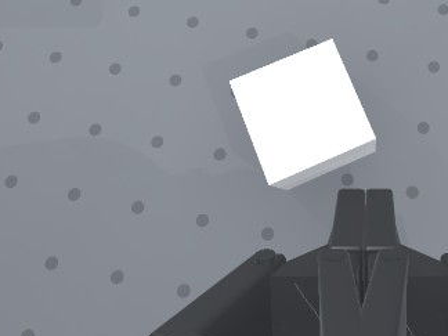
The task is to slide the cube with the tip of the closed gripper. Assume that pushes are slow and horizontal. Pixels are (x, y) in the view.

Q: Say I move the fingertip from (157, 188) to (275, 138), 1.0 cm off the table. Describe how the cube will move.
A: It slides along with almost no turn.
